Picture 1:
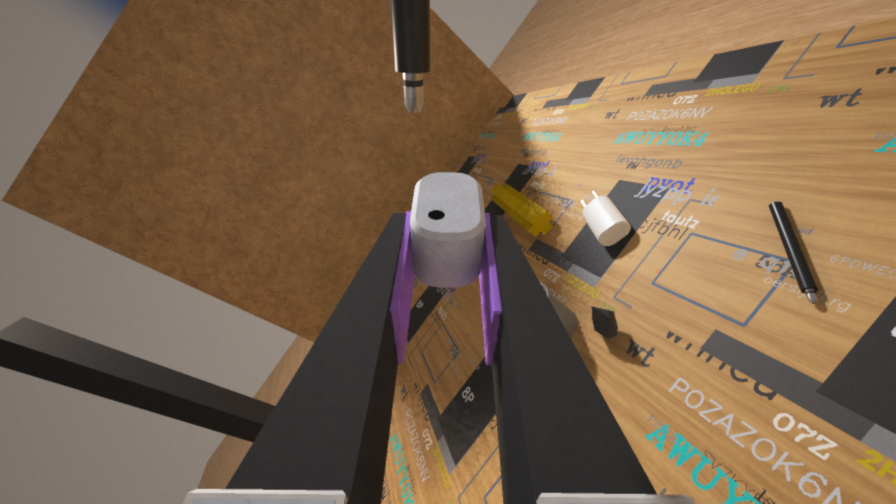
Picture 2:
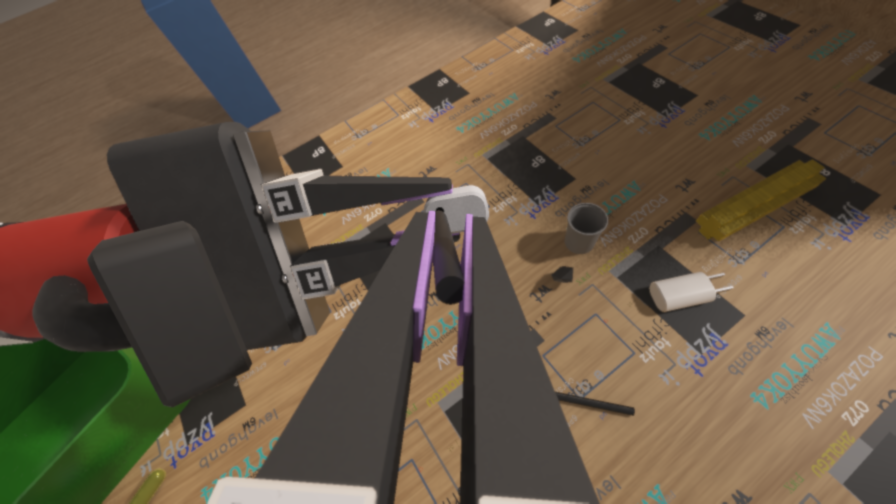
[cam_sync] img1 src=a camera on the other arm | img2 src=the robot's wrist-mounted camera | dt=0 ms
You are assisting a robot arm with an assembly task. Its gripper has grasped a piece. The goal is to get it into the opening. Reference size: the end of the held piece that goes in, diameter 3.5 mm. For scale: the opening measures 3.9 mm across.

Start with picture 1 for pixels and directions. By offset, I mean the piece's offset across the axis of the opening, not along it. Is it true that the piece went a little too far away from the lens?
Yes
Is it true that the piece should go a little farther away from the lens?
No
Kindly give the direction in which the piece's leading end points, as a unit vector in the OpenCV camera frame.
[-0.02, 0.81, 0.58]
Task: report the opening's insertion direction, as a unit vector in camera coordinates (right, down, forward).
[-0.02, 0.75, 0.66]
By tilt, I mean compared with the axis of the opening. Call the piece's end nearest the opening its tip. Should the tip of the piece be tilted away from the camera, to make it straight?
Yes
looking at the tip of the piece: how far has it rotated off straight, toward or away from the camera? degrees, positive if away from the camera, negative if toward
-6°
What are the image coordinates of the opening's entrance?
(436, 214)
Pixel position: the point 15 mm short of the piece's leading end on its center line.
(410, 16)
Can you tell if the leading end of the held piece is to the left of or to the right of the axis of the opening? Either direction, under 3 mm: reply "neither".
left
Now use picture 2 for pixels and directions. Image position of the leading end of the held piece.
(437, 214)
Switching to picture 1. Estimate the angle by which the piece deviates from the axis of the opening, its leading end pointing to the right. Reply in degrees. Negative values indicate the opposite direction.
0
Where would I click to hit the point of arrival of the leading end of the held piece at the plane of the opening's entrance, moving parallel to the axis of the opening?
(418, 212)
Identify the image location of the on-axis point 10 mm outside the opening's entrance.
(436, 176)
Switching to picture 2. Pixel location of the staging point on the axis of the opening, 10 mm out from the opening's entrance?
(438, 217)
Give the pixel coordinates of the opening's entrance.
(439, 211)
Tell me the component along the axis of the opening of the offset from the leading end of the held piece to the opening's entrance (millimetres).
23.2 mm
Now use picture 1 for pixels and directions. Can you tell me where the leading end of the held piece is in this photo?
(414, 111)
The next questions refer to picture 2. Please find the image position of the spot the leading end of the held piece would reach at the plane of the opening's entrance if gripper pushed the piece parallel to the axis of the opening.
(440, 201)
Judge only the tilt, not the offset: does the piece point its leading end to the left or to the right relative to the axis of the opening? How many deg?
left, 5°
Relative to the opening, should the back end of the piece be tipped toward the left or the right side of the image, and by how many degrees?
Toward the left side, 5 degrees
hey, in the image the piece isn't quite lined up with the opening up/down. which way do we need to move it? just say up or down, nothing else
down
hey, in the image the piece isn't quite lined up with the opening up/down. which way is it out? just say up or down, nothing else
up
